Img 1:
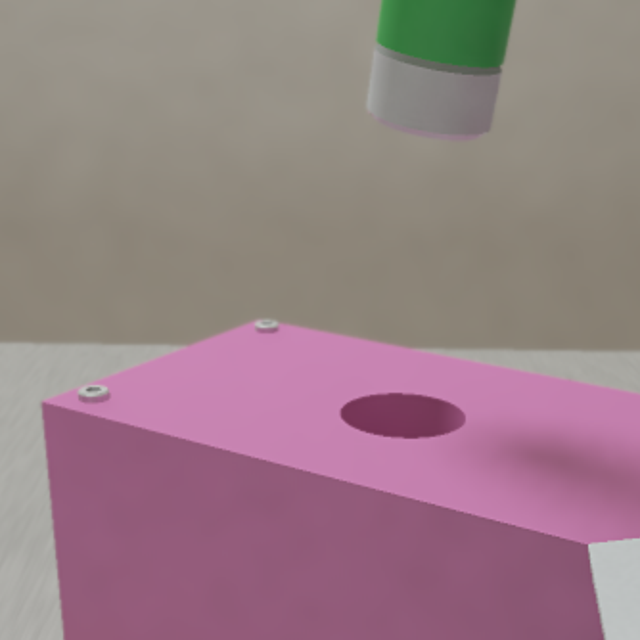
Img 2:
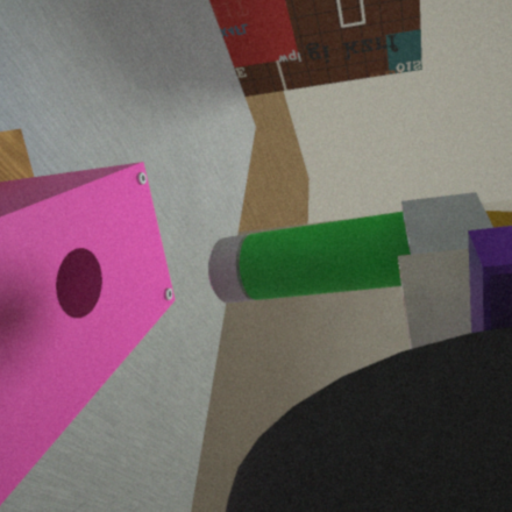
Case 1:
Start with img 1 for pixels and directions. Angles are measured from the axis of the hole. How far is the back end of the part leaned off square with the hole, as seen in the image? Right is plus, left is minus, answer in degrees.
7°
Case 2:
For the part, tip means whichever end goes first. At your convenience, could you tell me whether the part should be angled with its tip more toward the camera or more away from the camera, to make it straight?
Toward
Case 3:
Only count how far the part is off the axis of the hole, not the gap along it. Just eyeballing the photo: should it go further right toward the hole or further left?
It should go further left.
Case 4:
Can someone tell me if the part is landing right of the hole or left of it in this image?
It's landing right of it.
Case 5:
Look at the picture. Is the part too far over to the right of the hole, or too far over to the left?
right
